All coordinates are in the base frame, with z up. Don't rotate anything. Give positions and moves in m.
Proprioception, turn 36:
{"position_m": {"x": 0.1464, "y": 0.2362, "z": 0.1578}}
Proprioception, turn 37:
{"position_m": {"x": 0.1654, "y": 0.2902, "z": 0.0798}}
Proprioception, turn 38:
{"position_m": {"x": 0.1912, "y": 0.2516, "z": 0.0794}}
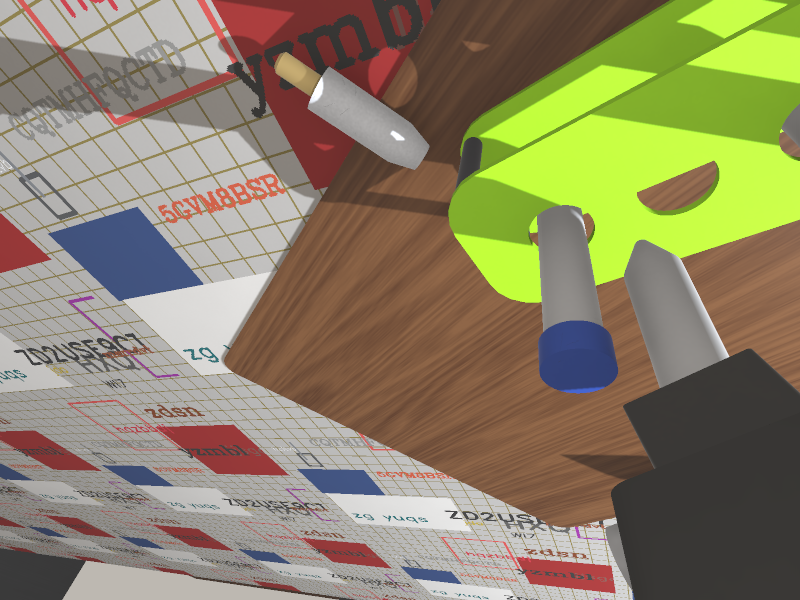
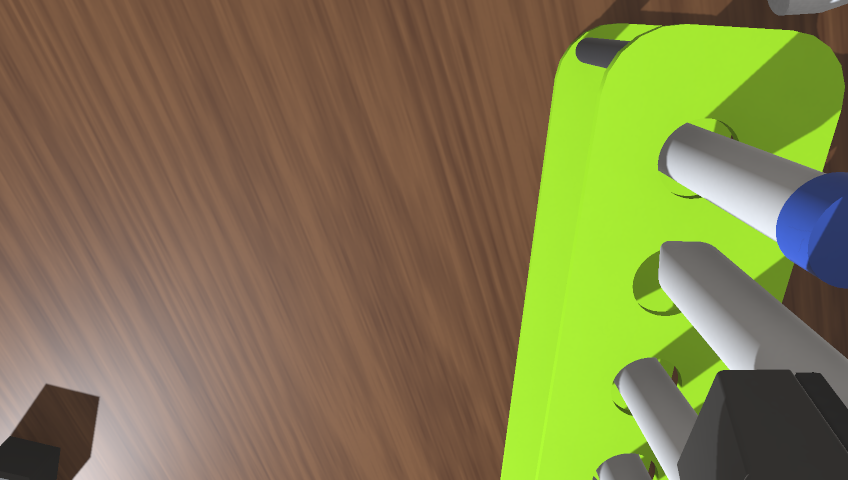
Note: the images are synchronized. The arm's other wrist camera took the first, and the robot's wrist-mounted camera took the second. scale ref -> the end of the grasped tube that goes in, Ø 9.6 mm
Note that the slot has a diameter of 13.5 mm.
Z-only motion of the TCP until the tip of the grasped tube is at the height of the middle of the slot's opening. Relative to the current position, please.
{"x": 0.0000, "y": 0.0000, "z": -0.0066}
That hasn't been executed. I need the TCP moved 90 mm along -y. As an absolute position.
{"x": 0.1912, "y": 0.1616, "z": 0.0794}
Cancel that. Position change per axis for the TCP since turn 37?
{"x": 0.0258, "y": -0.0386, "z": -0.0004}
